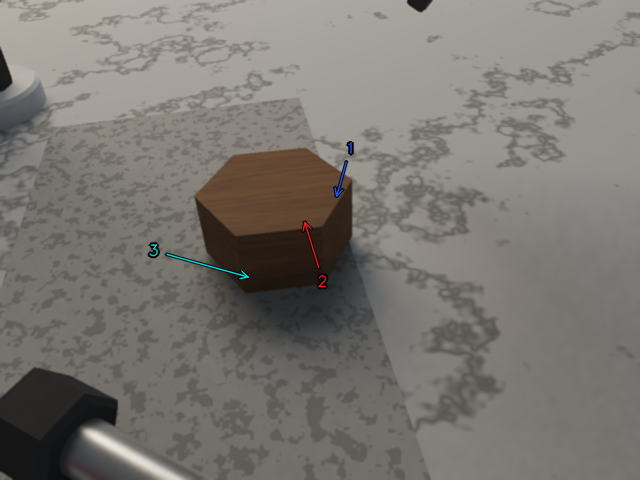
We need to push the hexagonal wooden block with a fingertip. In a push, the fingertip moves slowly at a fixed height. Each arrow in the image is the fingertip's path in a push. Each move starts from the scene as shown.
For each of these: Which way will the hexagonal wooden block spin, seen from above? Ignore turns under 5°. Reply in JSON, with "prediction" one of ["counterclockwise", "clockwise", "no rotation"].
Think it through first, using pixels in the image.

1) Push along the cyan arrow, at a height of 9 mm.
Center of mass: (277, 216)
Path: (166, 254) to (248, 276)
Looking along the push, its line passes 40 mm right of the center of mass.
Pushing on the right turns it counterclockwise.
Answer: {"prediction": "counterclockwise"}

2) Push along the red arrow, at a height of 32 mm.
Center of mass: (277, 216)
Path: (318, 267) to (304, 222)
Looking along the push, its line passes 13 mm right of the center of mass.
Pushing on the right turns it counterclockwise.
Answer: {"prediction": "counterclockwise"}
